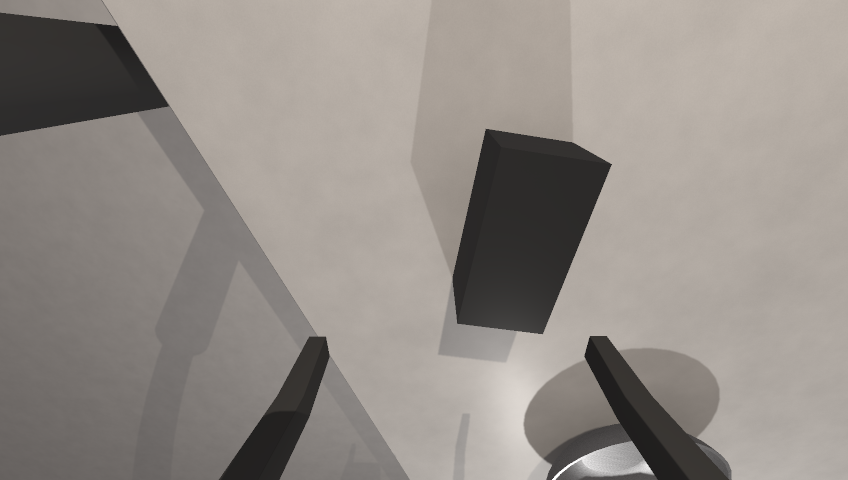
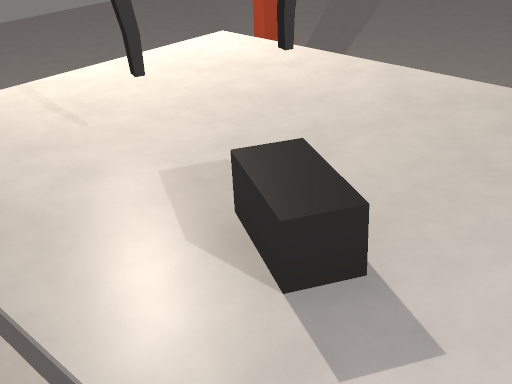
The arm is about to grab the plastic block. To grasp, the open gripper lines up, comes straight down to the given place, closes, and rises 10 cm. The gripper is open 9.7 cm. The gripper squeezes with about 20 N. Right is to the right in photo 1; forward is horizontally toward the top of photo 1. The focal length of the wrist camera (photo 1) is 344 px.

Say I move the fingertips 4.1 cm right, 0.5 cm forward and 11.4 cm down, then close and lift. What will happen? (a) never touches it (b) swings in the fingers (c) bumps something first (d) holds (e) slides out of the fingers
d

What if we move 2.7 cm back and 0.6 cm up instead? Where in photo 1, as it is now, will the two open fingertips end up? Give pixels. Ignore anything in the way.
[332, 409] and [578, 410]
